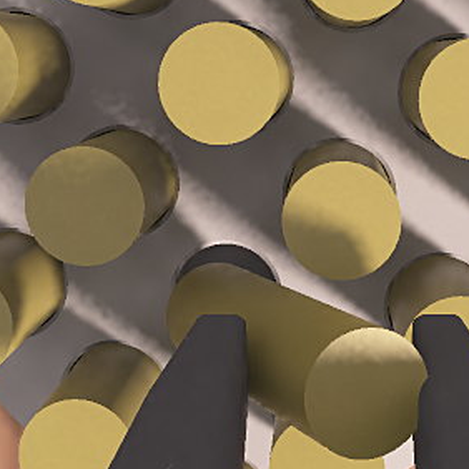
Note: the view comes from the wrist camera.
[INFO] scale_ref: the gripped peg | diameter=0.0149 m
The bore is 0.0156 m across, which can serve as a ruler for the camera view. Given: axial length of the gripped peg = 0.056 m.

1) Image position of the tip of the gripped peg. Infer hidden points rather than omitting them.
[216, 314]
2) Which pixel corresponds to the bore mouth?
[226, 296]
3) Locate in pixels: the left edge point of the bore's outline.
[173, 296]
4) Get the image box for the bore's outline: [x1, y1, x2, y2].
[174, 244, 278, 347]
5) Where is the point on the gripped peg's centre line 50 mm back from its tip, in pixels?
[347, 383]
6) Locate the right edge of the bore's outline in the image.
[278, 296]
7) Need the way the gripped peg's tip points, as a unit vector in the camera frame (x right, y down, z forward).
[-0.36, -0.17, 0.92]
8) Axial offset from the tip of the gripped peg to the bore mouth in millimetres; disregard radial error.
Hard to tell when looking along the axis: probably 0 to 18 mm. A look from the side would help.
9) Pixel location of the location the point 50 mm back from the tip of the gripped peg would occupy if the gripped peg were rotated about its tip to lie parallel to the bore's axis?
[185, 387]
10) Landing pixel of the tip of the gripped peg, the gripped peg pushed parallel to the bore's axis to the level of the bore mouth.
[221, 302]
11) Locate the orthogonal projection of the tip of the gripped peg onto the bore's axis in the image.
[221, 307]
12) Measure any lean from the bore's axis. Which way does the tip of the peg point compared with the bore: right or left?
Left
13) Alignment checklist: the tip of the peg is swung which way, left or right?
left
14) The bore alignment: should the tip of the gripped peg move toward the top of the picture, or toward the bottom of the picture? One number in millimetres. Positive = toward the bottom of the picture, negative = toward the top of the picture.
-1.0
